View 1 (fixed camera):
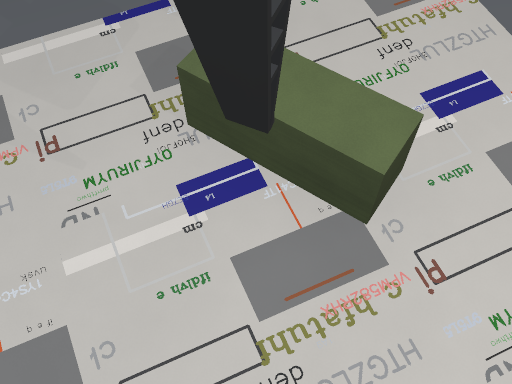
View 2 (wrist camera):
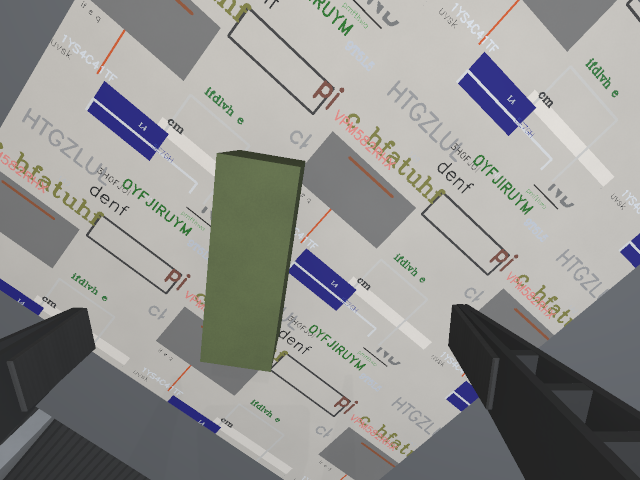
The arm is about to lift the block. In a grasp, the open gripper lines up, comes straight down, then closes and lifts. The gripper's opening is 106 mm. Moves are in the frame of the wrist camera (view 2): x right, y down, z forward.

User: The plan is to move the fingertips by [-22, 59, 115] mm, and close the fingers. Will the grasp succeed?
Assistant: No.

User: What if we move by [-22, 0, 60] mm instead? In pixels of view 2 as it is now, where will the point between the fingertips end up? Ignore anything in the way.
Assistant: [240, 294]

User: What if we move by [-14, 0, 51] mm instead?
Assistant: [253, 298]
